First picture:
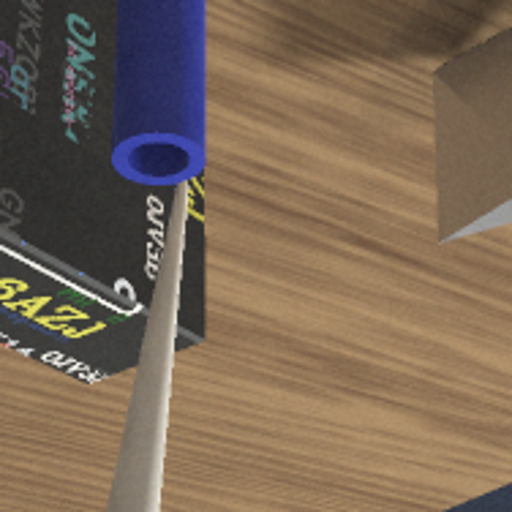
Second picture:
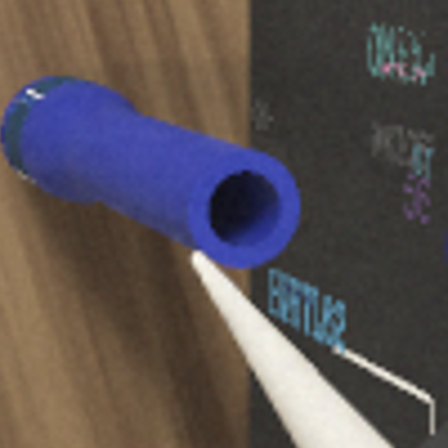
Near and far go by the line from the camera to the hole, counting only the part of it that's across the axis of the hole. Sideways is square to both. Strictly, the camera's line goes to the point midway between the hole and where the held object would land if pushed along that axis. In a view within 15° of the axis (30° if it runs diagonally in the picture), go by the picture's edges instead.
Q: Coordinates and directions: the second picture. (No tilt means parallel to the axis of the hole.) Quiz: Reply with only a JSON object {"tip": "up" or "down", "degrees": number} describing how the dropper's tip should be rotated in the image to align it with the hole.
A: {"tip": "down", "degrees": 9}
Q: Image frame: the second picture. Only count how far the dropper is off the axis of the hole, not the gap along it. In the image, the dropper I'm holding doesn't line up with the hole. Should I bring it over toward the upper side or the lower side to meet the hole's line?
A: upper
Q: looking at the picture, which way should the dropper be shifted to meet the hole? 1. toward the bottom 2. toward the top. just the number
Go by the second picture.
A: 2
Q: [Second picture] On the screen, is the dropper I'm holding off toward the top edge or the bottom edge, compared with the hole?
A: bottom
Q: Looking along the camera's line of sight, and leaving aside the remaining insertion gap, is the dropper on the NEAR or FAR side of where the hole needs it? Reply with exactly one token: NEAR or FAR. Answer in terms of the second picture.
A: NEAR
